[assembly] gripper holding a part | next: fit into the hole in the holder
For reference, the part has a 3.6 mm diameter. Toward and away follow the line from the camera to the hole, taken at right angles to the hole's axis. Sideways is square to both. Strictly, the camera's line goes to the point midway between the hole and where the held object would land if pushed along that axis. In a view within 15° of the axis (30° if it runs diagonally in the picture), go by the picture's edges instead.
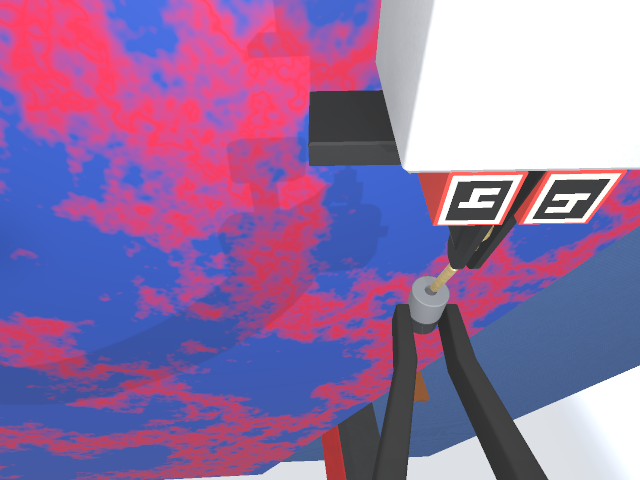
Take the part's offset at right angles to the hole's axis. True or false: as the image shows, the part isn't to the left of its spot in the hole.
True

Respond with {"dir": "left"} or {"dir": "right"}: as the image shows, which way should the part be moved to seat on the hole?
{"dir": "left"}

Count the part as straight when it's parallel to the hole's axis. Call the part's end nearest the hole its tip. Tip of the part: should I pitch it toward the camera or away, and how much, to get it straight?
Toward, 12°

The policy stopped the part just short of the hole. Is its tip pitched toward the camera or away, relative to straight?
Its tip is pitched away from the camera.

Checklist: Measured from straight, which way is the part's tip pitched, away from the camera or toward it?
The tip is pitched 12° away from the camera.

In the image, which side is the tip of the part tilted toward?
Left

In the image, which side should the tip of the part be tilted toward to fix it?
Right

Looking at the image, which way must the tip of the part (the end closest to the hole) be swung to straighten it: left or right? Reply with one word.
right

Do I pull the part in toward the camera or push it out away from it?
Pull it in toward the camera, 1.3 mm.

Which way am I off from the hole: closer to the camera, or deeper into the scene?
Deeper into the scene.

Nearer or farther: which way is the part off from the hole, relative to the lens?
Farther
